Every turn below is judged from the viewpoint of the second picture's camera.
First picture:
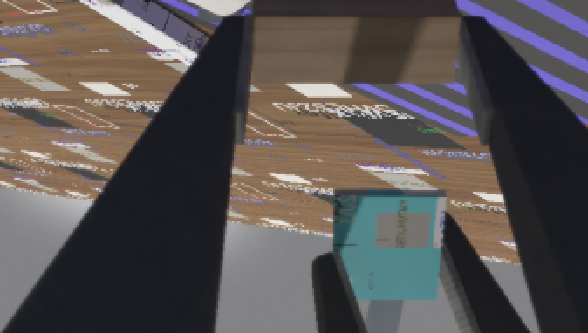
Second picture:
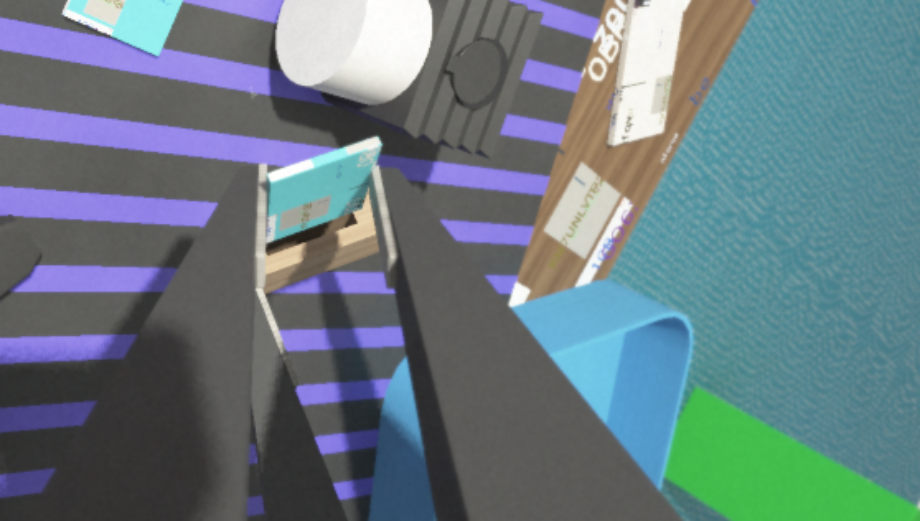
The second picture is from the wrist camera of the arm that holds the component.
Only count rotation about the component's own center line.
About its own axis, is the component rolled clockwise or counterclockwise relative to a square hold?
counterclockwise

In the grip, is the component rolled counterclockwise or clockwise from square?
counterclockwise
